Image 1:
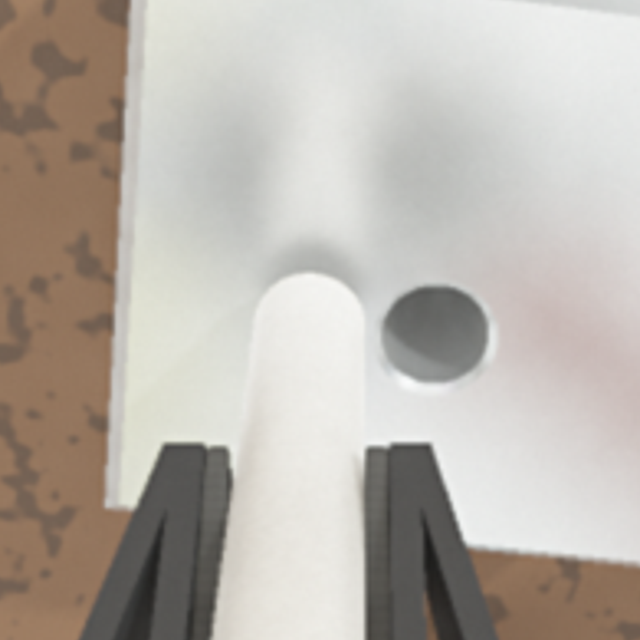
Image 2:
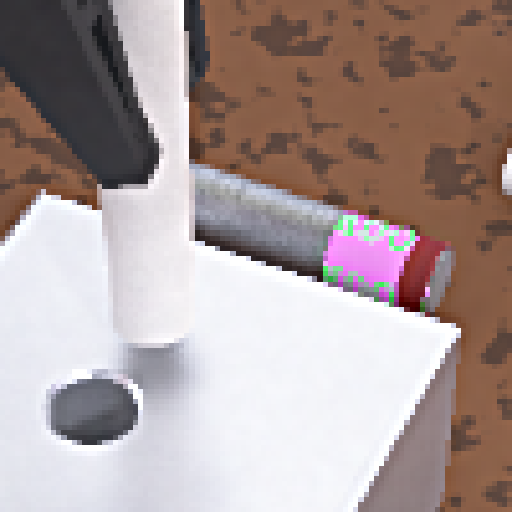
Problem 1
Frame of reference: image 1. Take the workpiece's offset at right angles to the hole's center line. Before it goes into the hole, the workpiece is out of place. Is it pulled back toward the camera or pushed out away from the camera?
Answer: Pulled back
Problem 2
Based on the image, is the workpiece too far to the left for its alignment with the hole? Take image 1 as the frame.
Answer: Yes
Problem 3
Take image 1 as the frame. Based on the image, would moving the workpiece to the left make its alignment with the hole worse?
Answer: Yes
